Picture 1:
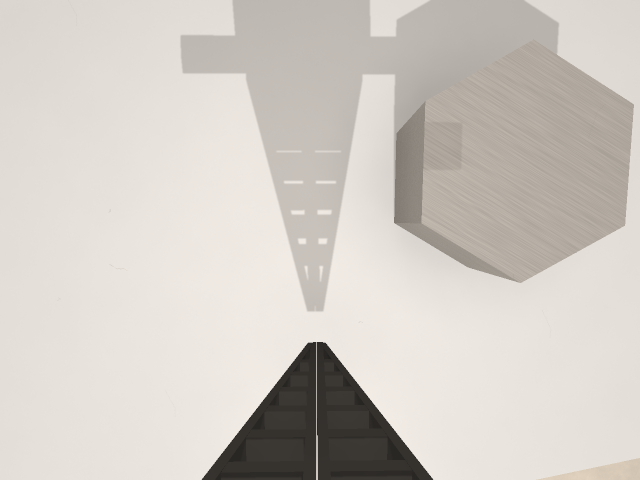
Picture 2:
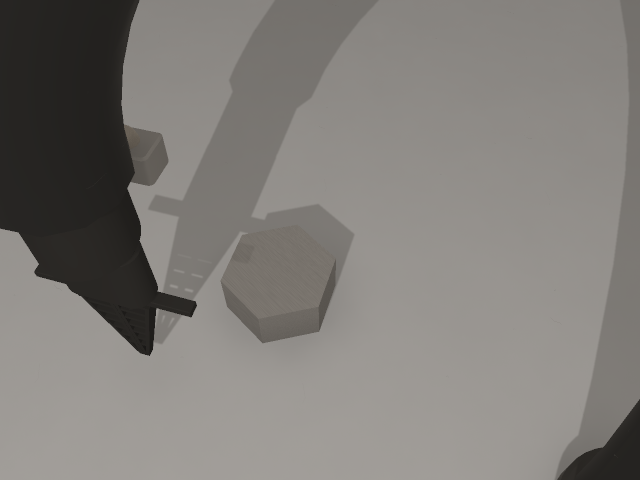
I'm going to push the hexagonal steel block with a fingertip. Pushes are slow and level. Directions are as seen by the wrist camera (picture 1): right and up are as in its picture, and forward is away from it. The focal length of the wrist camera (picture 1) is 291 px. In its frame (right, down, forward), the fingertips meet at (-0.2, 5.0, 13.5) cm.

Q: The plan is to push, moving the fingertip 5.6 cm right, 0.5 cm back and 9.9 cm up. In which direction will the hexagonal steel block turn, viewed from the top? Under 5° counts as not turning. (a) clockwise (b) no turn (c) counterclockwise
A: a
